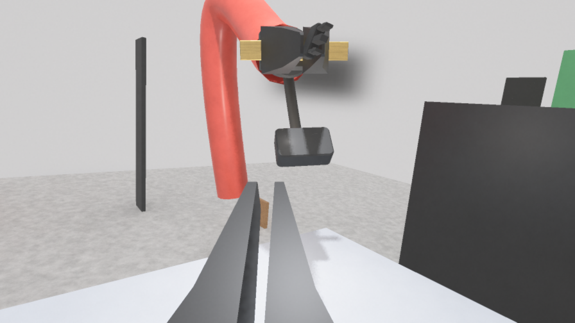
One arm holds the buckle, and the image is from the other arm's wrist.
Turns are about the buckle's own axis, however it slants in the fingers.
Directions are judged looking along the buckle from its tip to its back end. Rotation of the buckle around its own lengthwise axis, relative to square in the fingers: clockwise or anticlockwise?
clockwise
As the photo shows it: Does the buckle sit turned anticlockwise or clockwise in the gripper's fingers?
clockwise
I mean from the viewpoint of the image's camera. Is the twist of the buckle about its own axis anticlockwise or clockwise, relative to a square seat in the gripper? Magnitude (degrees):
22° clockwise
